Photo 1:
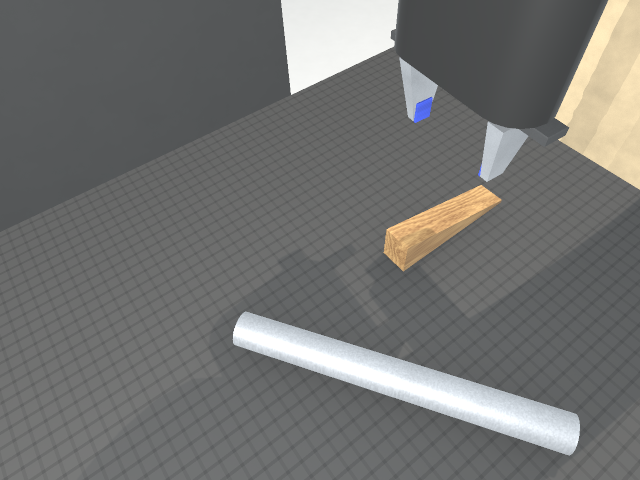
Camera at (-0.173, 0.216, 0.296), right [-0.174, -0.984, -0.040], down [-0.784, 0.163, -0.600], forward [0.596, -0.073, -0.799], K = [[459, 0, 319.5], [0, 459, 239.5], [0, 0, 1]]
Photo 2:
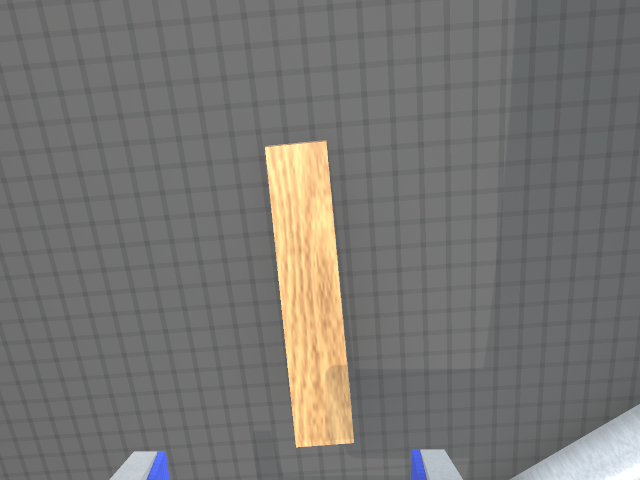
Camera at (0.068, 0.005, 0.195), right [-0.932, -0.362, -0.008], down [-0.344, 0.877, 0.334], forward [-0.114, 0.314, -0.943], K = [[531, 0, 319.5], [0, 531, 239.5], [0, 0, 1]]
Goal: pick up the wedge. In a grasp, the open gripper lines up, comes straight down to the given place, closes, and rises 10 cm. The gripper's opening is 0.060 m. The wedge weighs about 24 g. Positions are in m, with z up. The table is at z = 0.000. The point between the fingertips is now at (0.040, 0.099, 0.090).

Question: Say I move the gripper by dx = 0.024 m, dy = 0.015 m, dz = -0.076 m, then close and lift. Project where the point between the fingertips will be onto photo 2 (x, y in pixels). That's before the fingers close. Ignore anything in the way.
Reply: (230, 334)

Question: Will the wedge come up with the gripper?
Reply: No
